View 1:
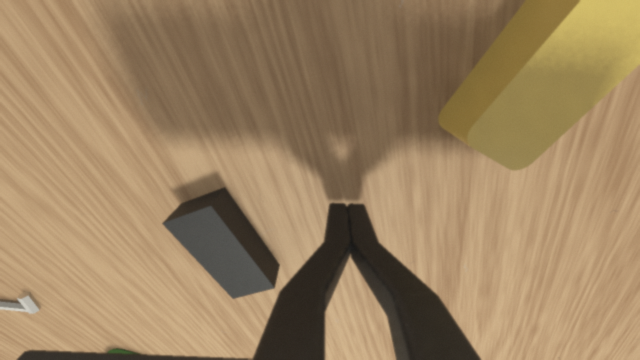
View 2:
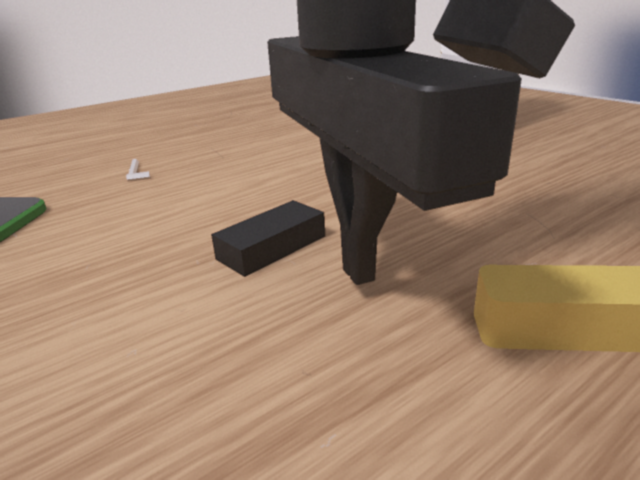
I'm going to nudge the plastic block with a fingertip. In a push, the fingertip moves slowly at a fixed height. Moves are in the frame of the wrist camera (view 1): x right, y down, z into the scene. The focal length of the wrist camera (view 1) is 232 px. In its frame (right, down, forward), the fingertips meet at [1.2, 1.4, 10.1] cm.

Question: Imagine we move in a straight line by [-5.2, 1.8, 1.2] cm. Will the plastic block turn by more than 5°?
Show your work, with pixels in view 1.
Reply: The push goes from [346, 212] to [237, 246].
In view 1, it goes mostly left.
The center of mass is at [229, 247].
The push's line passes through the center of mass.
Pushing left, through the center of mass, slides it with almost no turn.
Answer: No.

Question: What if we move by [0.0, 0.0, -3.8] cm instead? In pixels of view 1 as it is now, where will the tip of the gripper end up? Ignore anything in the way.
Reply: [363, 231]
